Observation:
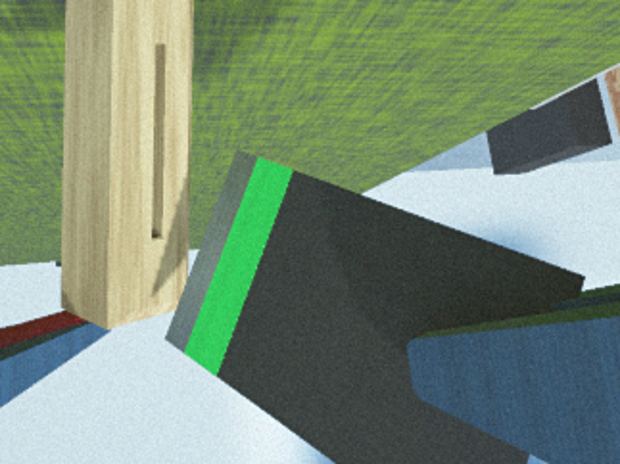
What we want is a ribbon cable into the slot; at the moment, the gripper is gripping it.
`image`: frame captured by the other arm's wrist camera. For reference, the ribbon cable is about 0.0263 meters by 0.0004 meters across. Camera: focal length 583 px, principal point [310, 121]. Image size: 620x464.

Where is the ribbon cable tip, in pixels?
[202, 242]
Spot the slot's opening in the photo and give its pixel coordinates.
[160, 140]
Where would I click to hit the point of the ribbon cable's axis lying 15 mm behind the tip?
[286, 287]
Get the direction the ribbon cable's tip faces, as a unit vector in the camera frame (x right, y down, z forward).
[-0.76, -0.22, 0.61]
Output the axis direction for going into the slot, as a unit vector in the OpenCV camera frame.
[-0.76, -0.02, 0.65]
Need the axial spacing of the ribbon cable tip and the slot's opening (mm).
9 mm
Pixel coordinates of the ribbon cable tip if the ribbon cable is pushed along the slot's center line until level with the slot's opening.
[161, 233]
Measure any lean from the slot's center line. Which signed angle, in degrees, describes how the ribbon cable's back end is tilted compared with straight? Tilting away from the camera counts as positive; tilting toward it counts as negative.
+5°
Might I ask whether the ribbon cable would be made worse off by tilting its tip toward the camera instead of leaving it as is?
Yes
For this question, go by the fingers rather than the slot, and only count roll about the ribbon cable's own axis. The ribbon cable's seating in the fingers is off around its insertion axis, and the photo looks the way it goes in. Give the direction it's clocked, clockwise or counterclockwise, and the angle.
clockwise, 18°
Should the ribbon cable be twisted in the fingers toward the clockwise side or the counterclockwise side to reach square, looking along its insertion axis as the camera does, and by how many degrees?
the counterclockwise side, 18 degrees
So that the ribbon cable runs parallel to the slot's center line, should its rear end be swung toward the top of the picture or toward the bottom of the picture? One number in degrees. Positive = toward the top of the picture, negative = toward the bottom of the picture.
11
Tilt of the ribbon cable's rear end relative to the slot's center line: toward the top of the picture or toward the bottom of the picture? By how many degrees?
down, 11 deg
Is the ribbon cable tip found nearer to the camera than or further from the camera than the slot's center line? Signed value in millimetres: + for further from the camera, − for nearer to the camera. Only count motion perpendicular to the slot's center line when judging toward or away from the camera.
3
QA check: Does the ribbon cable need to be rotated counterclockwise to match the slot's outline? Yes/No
Yes
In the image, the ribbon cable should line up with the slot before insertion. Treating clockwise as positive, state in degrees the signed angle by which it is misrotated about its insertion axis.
+17°
